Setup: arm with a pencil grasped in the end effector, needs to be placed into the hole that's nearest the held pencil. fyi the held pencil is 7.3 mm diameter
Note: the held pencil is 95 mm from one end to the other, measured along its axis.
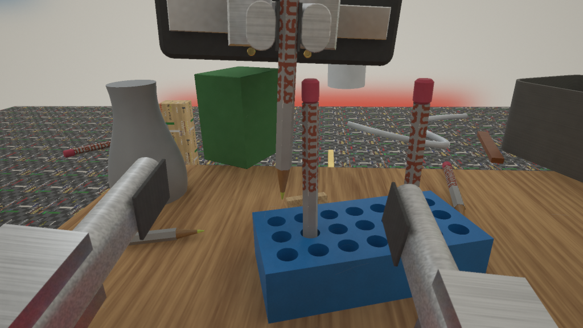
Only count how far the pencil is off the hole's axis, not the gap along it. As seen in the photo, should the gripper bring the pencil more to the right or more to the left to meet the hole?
It should bring it more to the left.
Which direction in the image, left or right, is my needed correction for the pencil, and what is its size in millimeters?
Left, 1 mm
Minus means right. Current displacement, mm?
-1 mm
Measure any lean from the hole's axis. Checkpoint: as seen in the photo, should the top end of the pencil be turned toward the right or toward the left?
left
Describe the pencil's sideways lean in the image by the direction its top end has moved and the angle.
Right, 4°
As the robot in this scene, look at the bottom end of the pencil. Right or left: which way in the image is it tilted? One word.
left
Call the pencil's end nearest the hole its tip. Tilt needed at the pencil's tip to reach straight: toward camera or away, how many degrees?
Toward, 3°
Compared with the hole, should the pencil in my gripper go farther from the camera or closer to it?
It should go closer to the camera.
